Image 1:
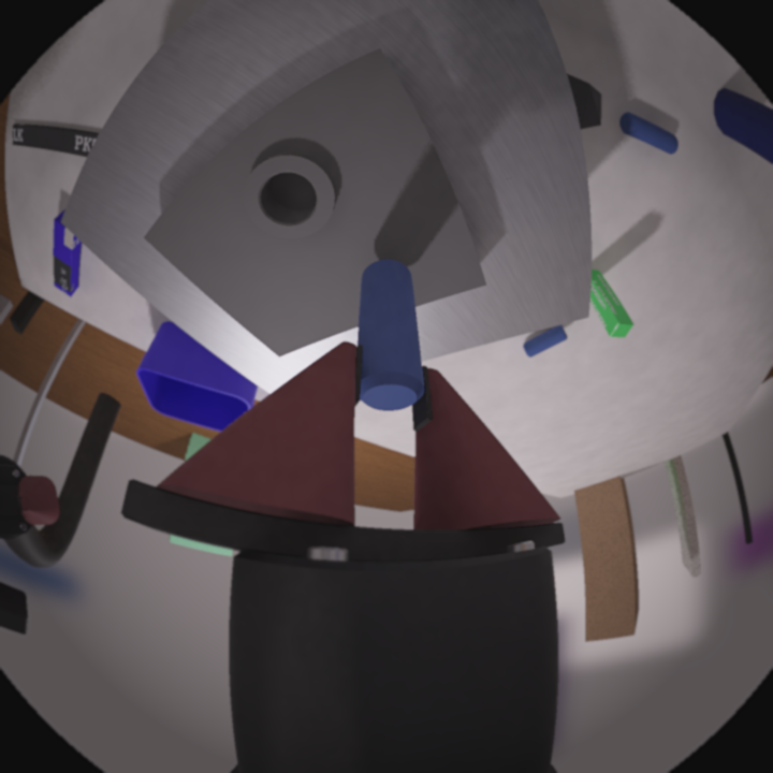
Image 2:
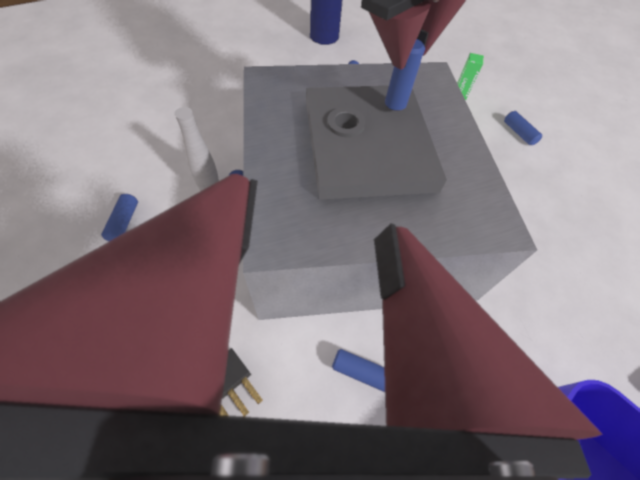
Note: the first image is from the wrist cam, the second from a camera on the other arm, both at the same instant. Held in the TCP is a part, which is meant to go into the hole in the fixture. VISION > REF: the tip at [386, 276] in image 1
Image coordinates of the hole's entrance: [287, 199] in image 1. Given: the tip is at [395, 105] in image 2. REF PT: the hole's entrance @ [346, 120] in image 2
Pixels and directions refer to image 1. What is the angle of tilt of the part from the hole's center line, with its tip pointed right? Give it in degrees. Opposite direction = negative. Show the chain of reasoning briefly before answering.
Tip at [386, 276]
30 mm back along its center line: [388, 343]
If it were straight, that would be at [385, 342]
The difference has a component of 3.5 px right
At about 3.59 px/mm, that's 3.5 / 3.59 = 1.0 mm
Its tail end leans asin(1.0 / 30) = 2° that way, so its tip points left
So: -2

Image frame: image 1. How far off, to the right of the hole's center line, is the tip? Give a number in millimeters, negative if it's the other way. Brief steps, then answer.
Tip at [386, 276], hole at [287, 199]
Gap along the axis ≈ 1.7 mm
Pushed straight in, it lands at [386, 273]
Its miss has a component of 117.2 px right
Scale that way ≈ 3.16 px/mm
Offset = 117.2 / 3.16 = 37.1 mm
So: +37.1

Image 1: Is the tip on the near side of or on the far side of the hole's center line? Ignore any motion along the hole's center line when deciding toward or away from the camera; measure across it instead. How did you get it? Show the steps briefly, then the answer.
Image 1: tip at [386, 276], hole at [287, 199]
Image 2: tip at [395, 105], hole at [346, 120]
Let g be the gap along the axis, d the offset away from image 1's camera, and s the offset to the right in image 1
s ≈ 37.1 mm
In image 1 it looks 1.6 mm out along the axis: 0.46 g + 0.8 d - 0.38 s = 1.6
In image 2 it looks 15.3 mm out along the axis: 0.77 g - 0.34 d + 0.55 s = 15.3
Solving: g = 1.6 mm, d = 18.7 mm
So: Far side
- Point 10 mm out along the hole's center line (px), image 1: [277, 212]
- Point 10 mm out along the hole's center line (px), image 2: [348, 108]
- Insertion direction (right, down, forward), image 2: [-0.05, 0.51, 0.86]
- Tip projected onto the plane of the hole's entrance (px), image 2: [394, 106]
